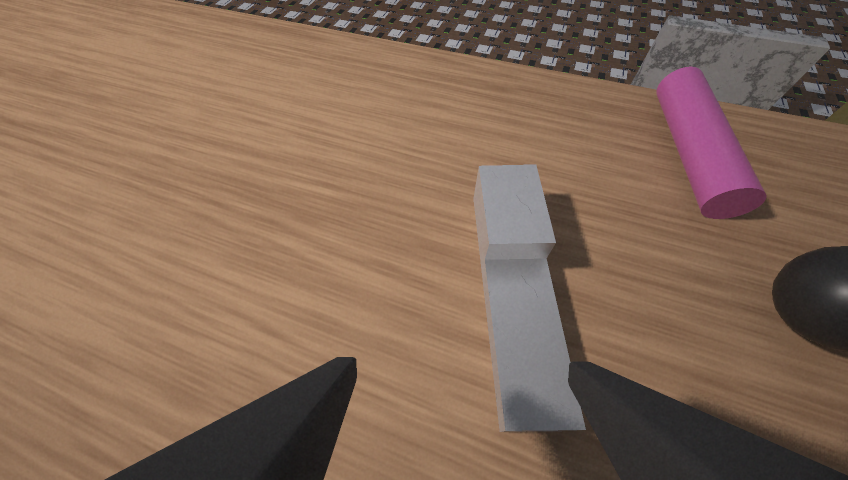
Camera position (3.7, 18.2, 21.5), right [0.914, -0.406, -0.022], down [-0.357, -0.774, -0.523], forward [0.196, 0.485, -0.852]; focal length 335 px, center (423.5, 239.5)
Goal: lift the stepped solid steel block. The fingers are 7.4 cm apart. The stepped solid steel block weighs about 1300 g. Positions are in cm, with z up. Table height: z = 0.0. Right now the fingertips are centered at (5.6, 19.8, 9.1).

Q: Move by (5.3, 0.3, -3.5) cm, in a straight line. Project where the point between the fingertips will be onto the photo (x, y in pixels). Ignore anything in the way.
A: (553, 330)

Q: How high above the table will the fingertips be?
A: 5.6 cm

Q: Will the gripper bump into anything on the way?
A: No

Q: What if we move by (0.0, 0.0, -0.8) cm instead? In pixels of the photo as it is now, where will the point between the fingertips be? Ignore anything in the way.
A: (460, 374)

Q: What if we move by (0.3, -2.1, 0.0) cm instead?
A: (501, 430)

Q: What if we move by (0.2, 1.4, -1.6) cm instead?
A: (448, 344)

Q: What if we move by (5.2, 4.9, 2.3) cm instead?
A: (525, 182)

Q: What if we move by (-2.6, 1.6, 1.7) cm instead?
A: (368, 346)
